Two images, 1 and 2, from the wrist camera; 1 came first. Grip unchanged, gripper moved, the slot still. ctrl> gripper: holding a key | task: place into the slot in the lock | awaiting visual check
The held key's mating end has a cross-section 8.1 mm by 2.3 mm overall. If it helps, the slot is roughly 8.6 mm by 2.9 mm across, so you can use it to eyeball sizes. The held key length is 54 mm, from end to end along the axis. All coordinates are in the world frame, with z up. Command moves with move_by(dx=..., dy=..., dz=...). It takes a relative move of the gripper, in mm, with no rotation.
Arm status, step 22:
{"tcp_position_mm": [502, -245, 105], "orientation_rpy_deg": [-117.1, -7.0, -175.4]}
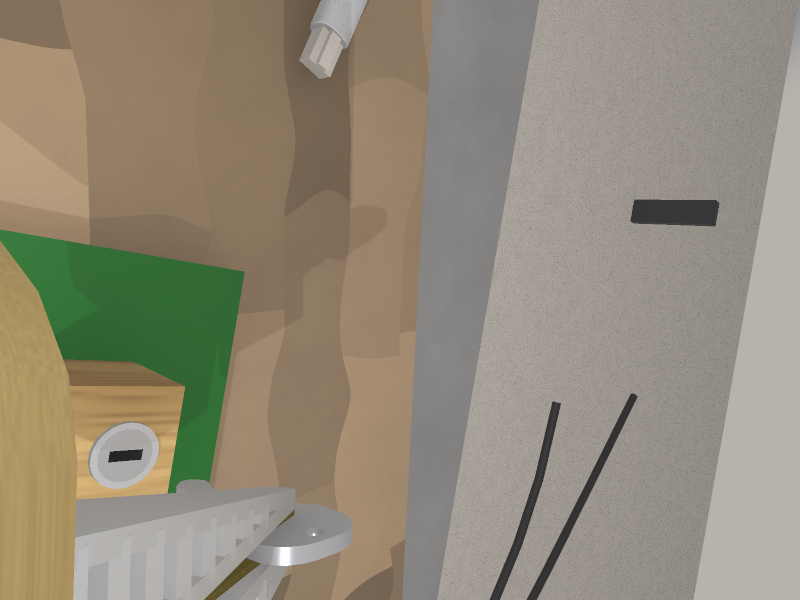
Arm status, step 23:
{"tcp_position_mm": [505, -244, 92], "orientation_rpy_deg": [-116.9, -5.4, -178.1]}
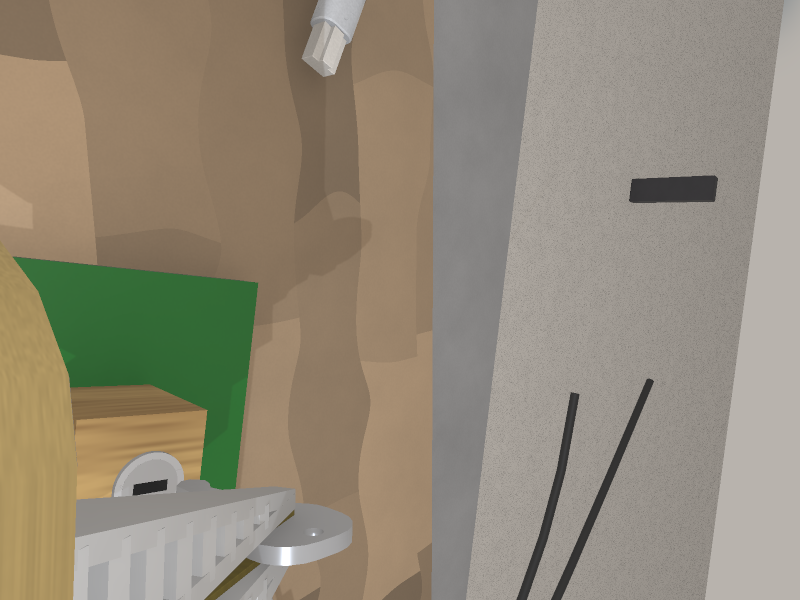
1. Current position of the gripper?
[505, -244, 92]

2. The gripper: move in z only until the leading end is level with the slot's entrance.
move_by(dx=0, dy=0, dz=-6)

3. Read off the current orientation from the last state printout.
[-116.9, -5.4, -178.1]

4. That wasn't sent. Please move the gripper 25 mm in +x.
move_by(dx=25, dy=0, dz=0)

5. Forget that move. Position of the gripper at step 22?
[502, -245, 105]
